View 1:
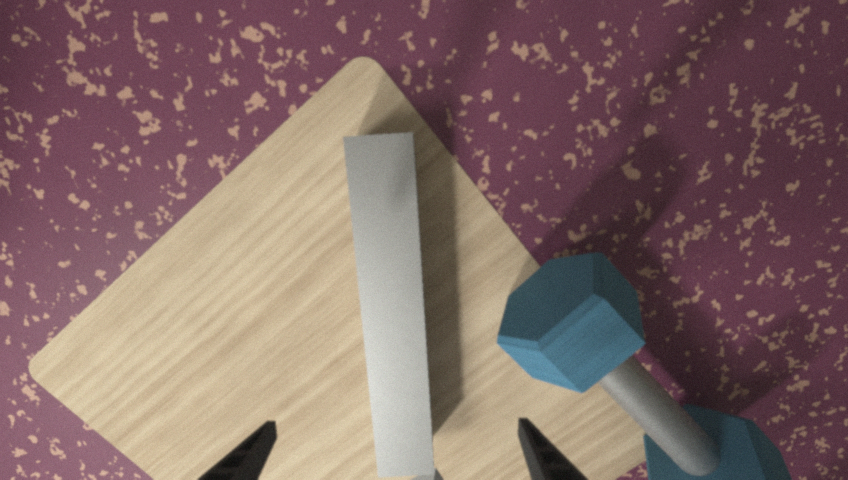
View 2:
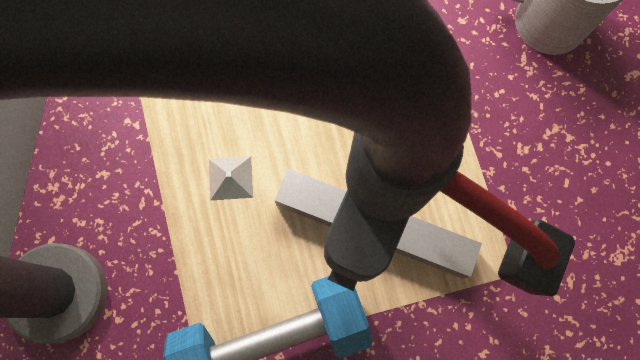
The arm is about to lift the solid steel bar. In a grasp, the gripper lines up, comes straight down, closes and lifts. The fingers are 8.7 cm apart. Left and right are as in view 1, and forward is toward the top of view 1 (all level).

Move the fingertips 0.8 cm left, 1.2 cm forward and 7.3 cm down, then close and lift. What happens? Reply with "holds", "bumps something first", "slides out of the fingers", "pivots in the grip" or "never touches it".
holds

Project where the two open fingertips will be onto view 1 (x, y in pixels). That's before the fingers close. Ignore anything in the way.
(311, 313) and (469, 311)

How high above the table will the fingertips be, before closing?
1.9 cm
